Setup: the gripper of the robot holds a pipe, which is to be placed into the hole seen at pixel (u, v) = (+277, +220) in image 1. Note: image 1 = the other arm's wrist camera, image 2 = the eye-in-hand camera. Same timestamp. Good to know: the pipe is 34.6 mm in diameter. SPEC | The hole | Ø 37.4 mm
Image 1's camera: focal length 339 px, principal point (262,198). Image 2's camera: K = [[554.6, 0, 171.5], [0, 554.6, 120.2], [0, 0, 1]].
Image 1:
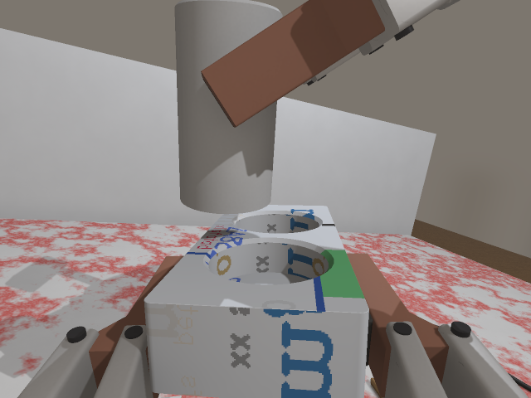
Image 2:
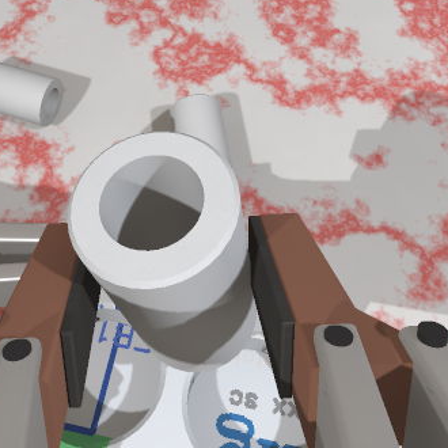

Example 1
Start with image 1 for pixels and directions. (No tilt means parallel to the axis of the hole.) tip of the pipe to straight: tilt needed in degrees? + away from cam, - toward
-8°
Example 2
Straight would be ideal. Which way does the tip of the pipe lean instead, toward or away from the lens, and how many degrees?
Away from the lens, 8°
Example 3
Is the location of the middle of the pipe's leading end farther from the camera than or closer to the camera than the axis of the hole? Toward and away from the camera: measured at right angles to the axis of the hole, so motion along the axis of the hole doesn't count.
closer
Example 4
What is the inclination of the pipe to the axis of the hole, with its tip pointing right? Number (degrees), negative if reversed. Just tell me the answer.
-3
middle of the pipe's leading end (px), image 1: (226,197)
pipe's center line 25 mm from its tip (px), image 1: (227,132)
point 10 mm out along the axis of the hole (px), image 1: (277,198)
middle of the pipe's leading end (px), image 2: (196,307)
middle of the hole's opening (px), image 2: (253,403)
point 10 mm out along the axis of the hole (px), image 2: (256,394)
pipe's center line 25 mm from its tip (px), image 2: (182,275)
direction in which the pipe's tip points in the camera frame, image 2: [0.17, 0.59, 0.79]
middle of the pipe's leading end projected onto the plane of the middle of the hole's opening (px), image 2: (195,324)
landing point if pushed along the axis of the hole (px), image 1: (227,232)
